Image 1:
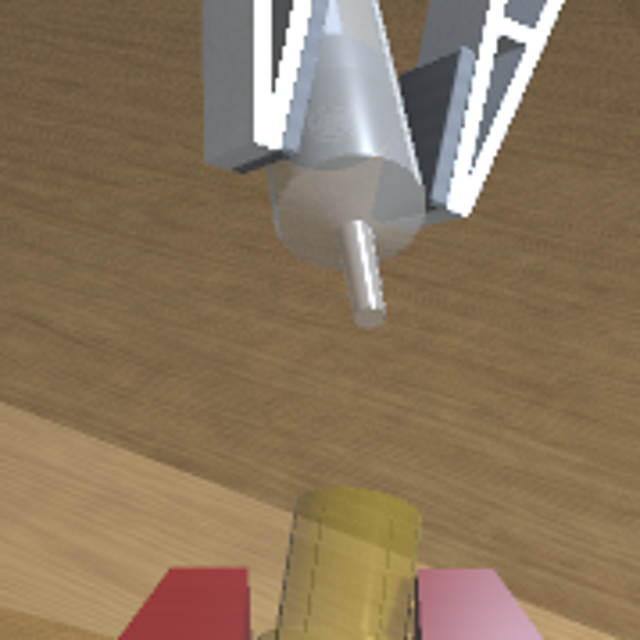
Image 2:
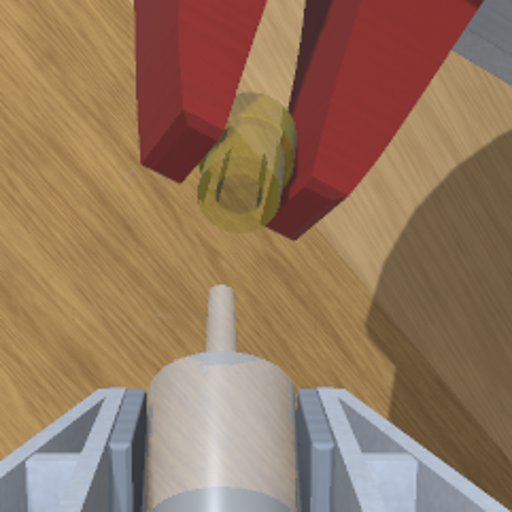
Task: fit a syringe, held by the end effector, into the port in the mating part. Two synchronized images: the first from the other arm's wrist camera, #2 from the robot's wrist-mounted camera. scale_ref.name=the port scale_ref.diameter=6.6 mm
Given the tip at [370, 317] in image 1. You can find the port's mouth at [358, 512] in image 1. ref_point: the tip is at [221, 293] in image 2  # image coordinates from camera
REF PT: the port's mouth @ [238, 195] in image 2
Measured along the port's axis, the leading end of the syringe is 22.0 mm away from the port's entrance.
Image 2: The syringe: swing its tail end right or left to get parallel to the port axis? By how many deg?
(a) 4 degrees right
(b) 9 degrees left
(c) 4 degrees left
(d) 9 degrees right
b

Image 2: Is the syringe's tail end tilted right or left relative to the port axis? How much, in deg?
Right, 9 degrees

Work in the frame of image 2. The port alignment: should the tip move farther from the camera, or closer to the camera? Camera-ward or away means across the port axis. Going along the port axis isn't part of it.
Closer

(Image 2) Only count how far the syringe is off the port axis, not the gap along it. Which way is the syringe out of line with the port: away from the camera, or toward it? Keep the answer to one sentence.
It is out of line away from the camera.

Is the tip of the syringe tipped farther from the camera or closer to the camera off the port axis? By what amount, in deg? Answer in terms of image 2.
Closer, 19 degrees

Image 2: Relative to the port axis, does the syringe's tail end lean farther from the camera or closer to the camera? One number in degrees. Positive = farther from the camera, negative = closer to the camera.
+19

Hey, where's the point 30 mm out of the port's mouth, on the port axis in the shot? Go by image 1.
[395, 235]

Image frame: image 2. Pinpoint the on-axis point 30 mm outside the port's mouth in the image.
[216, 301]

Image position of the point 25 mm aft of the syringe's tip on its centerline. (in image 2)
[221, 473]

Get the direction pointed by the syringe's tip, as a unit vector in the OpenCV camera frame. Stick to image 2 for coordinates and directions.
[0.00, -0.76, 0.65]

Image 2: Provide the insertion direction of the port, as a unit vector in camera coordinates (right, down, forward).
[0.10, -0.49, 0.87]

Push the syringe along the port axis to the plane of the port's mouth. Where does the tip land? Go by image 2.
[236, 217]

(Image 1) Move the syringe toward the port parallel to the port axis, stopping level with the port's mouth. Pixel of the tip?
[342, 521]

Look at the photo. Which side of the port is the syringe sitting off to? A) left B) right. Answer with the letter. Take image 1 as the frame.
A

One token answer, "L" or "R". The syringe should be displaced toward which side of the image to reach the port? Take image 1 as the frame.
R

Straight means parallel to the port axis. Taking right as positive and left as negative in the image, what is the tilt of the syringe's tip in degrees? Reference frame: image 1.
14°
